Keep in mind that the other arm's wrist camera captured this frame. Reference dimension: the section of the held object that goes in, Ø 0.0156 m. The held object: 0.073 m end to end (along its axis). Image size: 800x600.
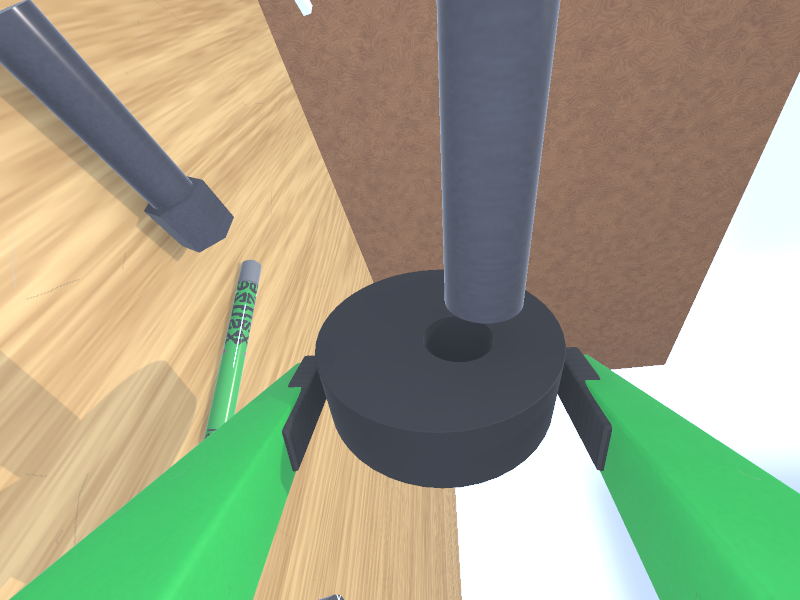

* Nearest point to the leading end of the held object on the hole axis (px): [457, 294]
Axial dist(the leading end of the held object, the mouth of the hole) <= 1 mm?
No
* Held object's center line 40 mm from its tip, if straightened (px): [493, 65]
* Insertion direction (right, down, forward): [0.09, 0.84, 0.54]
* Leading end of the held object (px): [483, 300]
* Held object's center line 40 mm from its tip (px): [493, 65]
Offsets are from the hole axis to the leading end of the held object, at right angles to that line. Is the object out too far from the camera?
No
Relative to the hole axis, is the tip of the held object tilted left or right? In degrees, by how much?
0 deg
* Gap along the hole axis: 11.7 mm
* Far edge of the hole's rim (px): [459, 316]
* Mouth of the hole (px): [458, 337]
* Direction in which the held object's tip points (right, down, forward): [0.09, 0.84, 0.54]
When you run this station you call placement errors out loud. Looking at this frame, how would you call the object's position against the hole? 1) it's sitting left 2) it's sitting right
2
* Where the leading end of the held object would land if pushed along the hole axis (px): [481, 343]
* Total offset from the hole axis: 5.5 mm
